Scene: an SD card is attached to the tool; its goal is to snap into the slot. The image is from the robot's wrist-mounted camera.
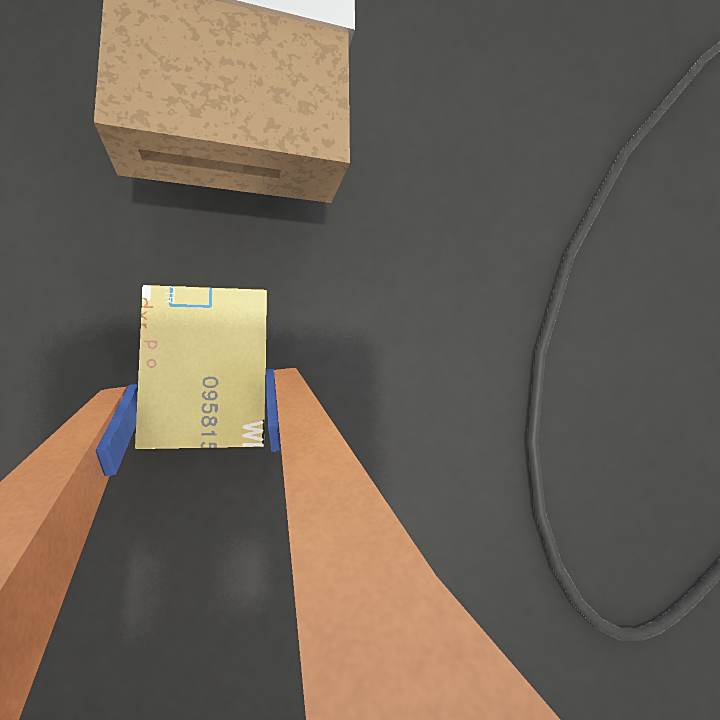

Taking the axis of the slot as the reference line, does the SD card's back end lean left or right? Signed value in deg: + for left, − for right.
0
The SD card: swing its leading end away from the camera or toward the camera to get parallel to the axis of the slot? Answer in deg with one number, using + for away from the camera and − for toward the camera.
2
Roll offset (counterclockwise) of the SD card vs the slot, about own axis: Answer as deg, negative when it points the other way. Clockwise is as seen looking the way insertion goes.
7
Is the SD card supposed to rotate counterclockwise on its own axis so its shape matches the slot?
No
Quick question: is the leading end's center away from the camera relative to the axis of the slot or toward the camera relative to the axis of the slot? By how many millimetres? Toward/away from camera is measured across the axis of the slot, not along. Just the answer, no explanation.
9 mm away
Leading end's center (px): (207, 288)
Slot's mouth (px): (213, 165)
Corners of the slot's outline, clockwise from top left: (138, 149), (281, 169), (278, 179), (142, 160)
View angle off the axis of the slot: 59°
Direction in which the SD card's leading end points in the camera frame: [-0.01, -0.99, 0.11]
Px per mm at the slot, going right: 5.5
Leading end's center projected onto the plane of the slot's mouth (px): (210, 188)
